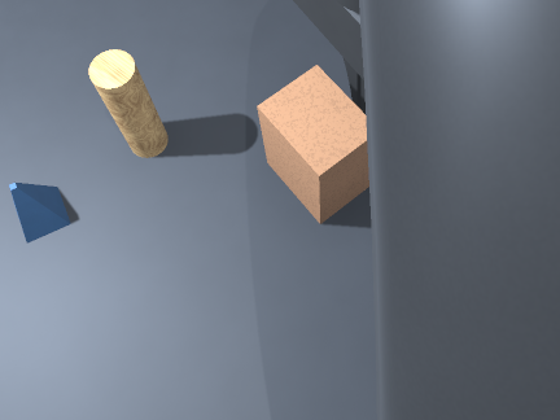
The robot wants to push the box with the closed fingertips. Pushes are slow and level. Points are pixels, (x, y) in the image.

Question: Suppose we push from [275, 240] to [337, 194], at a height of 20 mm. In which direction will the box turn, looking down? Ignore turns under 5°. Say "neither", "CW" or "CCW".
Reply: CCW
